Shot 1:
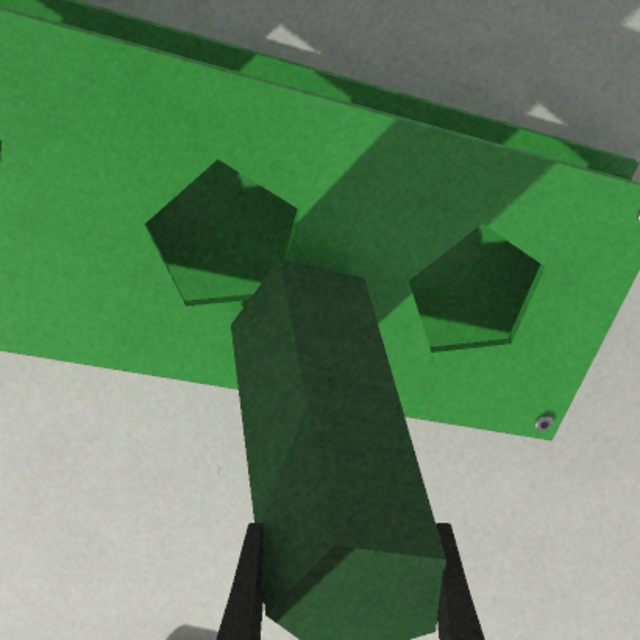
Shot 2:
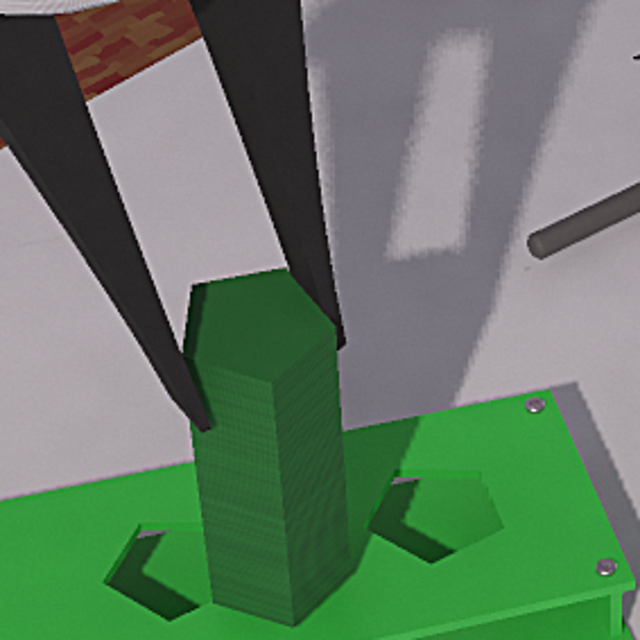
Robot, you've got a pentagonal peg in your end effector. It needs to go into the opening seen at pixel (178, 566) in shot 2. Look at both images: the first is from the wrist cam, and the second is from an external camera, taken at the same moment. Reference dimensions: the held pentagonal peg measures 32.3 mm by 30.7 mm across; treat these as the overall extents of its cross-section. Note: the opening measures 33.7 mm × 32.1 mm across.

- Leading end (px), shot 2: (277, 571)
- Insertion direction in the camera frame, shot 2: [-0.05, 0.68, 0.73]

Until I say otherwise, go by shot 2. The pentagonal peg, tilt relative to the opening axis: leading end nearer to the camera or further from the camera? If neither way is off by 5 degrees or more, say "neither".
Further

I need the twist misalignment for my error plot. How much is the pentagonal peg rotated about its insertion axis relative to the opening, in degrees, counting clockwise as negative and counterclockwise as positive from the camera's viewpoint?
17°

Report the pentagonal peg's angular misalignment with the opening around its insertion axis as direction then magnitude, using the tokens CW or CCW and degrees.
CCW 17
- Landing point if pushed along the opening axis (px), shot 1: (301, 310)
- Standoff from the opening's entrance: 4 mm
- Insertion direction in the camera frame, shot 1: [-0.19, -0.66, 0.73]

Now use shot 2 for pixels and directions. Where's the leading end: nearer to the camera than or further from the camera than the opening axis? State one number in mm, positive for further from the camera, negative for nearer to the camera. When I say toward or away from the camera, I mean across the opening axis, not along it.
-10

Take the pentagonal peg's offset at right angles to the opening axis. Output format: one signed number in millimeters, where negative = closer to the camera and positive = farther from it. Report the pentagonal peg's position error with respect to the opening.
-10
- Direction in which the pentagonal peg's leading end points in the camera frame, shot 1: [-0.15, -0.74, 0.65]

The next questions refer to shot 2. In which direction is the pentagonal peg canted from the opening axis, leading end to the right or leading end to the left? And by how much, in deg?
0 degrees

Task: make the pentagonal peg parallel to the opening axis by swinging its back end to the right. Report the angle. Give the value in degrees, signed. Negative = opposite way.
0

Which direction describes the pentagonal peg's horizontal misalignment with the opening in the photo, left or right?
Right

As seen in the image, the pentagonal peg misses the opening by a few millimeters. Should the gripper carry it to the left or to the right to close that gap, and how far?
To the left, 22 mm
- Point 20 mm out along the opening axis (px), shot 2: (168, 505)
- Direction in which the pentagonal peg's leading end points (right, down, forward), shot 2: [-0.08, 0.59, 0.80]
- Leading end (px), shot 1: (304, 319)
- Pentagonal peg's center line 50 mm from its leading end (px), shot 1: (334, 466)
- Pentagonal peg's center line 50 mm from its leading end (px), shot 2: (263, 432)
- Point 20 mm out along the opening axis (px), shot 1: (235, 282)
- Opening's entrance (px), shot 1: (225, 241)
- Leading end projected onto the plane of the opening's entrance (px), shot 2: (278, 584)
